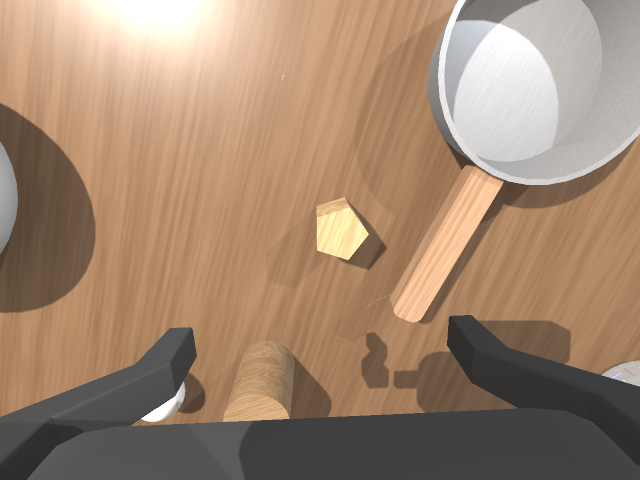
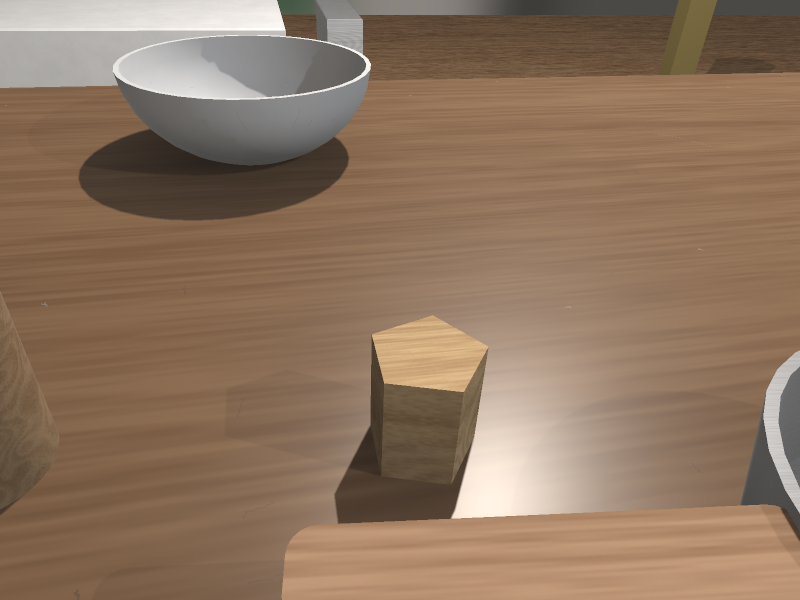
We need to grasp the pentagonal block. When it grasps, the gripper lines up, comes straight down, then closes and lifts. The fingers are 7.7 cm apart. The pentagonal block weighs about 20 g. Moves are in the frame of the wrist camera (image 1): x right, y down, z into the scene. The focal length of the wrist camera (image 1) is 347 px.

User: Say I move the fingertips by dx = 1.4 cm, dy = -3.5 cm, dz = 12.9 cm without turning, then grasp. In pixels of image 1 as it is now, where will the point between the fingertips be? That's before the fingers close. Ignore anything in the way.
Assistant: (340, 232)

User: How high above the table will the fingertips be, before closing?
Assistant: 3.1 cm

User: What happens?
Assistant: It's held firmly, and lifts cleanly.
